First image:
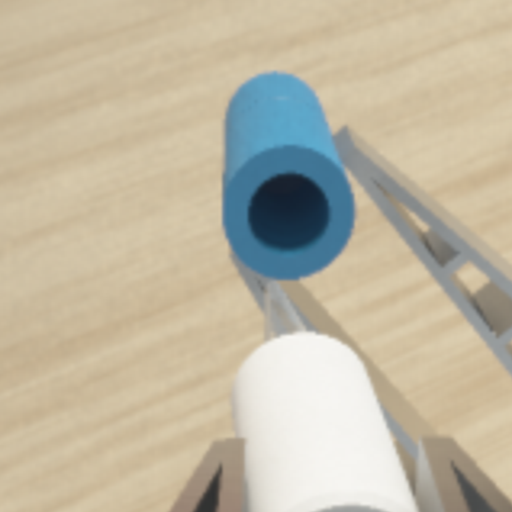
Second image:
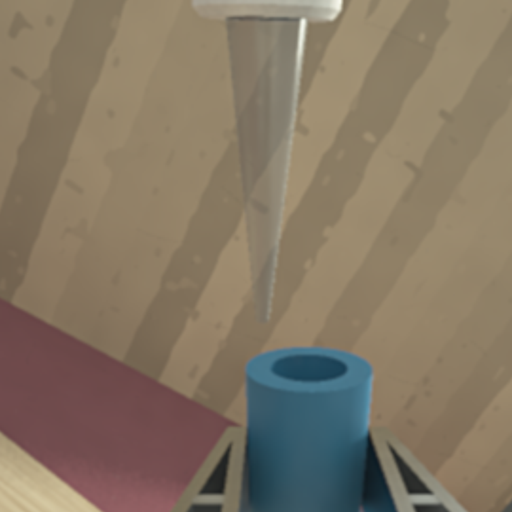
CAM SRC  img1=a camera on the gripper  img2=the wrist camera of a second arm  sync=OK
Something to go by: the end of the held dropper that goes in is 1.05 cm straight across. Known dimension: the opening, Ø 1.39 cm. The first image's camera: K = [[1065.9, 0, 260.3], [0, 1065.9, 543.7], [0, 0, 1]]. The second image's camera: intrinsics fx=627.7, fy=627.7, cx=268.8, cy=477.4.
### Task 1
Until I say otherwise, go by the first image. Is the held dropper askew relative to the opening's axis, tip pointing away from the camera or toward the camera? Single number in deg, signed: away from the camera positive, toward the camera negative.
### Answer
-2

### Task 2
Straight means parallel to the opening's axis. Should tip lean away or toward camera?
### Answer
away

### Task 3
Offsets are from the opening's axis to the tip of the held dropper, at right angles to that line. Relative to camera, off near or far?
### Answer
Far

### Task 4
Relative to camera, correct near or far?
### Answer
Near

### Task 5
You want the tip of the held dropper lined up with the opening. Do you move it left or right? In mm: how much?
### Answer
Right, 4.1 mm

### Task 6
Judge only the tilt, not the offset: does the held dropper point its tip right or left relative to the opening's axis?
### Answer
Left

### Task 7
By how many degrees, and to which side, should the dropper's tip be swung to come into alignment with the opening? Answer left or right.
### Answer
3 degrees, right

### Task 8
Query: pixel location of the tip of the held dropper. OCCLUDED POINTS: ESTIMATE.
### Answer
(272, 286)

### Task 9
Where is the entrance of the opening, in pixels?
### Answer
(288, 215)

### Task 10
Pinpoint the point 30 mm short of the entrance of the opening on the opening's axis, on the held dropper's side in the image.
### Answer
(298, 273)

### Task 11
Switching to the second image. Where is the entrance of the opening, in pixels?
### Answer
(308, 367)

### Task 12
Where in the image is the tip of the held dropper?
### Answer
(262, 320)

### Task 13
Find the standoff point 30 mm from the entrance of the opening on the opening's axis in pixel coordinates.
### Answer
(314, 181)

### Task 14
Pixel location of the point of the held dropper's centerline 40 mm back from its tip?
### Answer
(266, 17)

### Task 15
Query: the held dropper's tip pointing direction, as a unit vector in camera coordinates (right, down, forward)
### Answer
[-0.02, 0.83, 0.56]

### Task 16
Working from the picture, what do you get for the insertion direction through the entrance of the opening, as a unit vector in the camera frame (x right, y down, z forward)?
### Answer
[0.00, 0.86, 0.51]

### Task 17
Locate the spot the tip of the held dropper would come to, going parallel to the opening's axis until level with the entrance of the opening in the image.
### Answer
(262, 377)

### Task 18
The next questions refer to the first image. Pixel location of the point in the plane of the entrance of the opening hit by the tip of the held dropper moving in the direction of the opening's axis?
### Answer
(270, 267)
